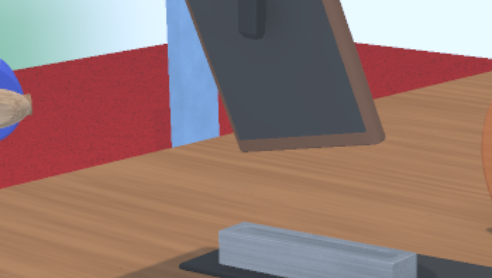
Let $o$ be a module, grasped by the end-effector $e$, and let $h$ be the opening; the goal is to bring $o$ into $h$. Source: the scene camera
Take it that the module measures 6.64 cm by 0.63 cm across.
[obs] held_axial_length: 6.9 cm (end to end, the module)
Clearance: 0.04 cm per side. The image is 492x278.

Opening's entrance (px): (314, 241)
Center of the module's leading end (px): (310, 145)
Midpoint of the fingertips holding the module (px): (267, 34)
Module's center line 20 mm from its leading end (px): (292, 93)
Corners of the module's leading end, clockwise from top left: (241, 152), (250, 146), (385, 137), (377, 144)
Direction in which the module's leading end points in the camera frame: [0.32, 0.89, 0.32]
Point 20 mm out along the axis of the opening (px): (313, 185)
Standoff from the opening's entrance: 32.4 mm
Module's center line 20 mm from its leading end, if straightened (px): (309, 89)
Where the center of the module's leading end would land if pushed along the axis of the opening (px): (312, 234)
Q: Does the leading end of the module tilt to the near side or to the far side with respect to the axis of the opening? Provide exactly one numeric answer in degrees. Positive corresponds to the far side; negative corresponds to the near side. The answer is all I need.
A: 5
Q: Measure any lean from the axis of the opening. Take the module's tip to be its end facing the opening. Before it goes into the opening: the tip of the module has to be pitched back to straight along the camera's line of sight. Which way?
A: Toward the lens
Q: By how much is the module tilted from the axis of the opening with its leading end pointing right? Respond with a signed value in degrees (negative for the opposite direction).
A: 18
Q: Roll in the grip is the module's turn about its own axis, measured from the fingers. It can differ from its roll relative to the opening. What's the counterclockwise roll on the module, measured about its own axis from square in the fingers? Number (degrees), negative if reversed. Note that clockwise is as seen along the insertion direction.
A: -1
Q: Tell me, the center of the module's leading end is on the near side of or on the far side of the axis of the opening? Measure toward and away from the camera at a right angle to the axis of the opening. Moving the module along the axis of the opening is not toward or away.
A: Far side
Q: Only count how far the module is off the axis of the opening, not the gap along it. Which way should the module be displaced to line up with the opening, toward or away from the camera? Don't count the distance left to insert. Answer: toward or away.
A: toward
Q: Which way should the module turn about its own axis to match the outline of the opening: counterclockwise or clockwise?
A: Counterclockwise
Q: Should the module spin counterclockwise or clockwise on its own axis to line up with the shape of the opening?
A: Counterclockwise
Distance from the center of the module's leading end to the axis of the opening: 8.9 mm
